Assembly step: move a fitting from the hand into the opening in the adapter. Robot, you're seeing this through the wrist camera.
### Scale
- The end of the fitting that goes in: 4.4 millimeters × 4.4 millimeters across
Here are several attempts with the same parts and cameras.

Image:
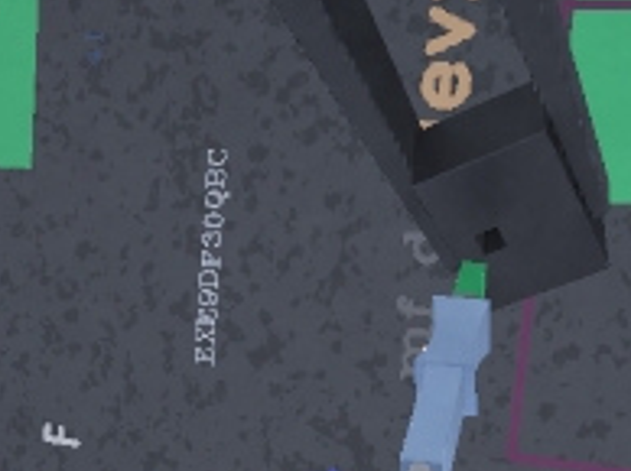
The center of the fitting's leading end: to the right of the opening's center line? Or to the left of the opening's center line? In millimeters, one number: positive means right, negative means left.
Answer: -3
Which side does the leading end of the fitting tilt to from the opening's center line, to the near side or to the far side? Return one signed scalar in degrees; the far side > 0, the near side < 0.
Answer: 4
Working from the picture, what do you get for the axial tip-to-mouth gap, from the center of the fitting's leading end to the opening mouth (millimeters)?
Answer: 10

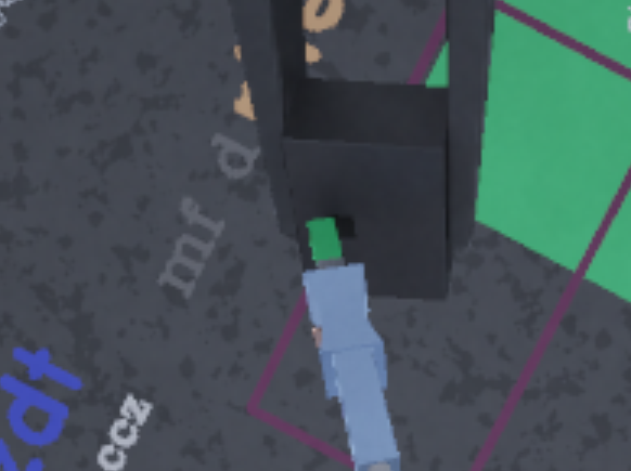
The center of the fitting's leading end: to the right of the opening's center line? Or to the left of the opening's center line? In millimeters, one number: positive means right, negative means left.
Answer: -3
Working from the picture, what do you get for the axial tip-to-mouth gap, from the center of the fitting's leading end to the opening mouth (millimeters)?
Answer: 2

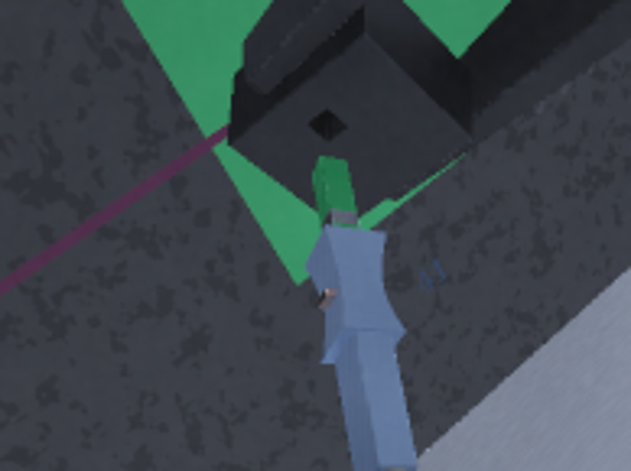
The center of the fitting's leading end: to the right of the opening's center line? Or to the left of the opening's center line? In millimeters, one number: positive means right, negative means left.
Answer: 0
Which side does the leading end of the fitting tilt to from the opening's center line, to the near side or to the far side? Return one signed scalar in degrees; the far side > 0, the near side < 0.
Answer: -8
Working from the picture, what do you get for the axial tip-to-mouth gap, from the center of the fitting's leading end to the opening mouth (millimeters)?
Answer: 11

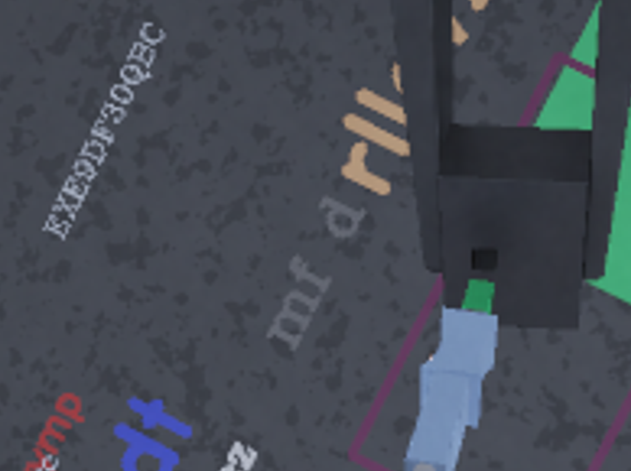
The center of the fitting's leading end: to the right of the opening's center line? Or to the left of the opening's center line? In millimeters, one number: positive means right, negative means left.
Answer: 1
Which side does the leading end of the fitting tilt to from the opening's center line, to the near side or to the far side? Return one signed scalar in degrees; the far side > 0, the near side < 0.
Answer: 6
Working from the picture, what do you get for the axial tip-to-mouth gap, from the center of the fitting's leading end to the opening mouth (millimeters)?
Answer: 5

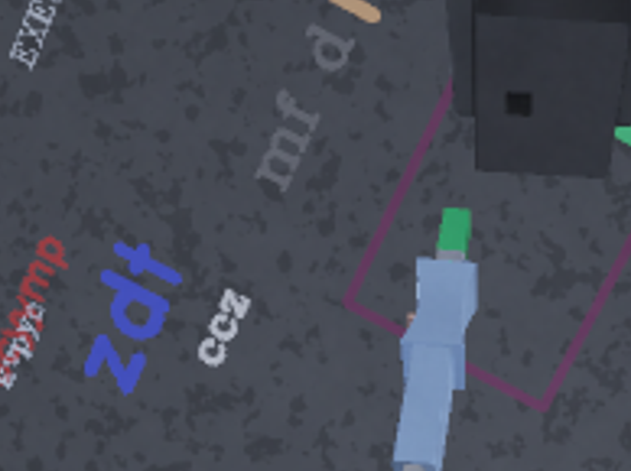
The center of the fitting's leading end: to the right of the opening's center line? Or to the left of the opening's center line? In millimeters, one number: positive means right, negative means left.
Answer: -8
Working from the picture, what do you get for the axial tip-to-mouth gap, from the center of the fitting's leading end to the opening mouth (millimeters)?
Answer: 26

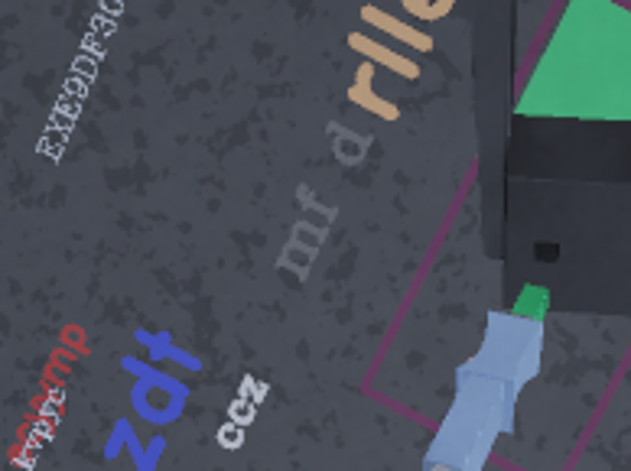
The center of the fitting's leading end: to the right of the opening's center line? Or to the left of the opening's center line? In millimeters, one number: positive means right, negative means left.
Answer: -1
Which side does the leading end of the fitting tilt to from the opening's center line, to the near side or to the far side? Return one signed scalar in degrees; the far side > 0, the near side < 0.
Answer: 13
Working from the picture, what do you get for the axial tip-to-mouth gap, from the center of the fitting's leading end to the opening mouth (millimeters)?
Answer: 11
